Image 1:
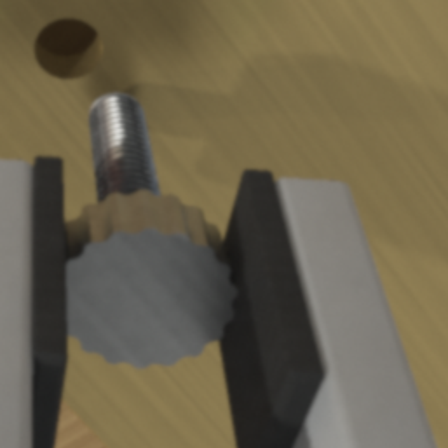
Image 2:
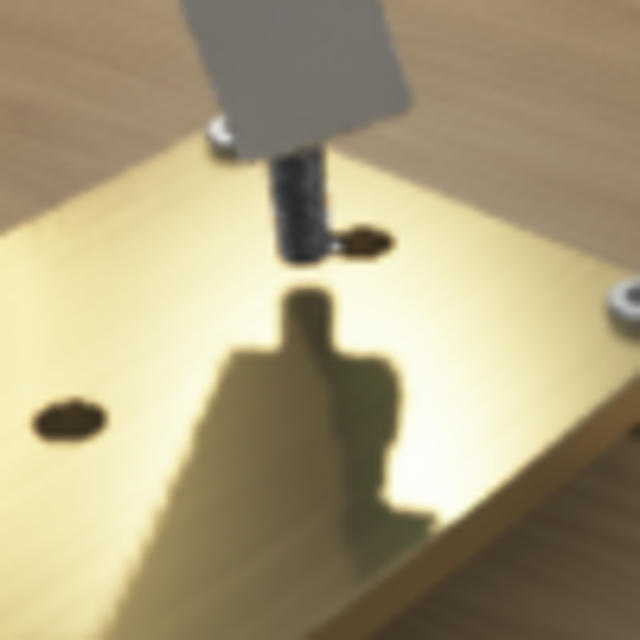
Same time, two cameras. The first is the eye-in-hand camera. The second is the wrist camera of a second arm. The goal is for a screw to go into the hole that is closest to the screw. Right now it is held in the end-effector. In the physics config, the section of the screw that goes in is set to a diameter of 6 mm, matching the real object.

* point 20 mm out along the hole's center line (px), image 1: x=78, y=153
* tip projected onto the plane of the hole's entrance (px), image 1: x=113, y=102
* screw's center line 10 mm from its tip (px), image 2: x=295, y=166
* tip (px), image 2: x=305, y=255
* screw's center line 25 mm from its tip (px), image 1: x=142, y=285
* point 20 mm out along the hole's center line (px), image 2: x=352, y=67
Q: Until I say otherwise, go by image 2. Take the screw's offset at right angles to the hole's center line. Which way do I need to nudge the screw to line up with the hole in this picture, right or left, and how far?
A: Right, 5.5 mm
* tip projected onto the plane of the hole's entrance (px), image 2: x=306, y=278
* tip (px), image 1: x=116, y=115
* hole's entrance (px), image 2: x=361, y=243
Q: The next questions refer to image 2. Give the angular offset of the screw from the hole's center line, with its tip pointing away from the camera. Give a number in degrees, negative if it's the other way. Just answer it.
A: 0.2
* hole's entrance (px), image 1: x=68, y=49
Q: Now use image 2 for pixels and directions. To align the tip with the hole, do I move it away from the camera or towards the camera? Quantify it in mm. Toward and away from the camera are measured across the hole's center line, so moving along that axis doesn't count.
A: away, 5.9 mm
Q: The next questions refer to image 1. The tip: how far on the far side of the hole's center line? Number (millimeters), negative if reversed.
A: 7.0
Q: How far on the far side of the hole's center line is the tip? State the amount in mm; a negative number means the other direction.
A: 7.0
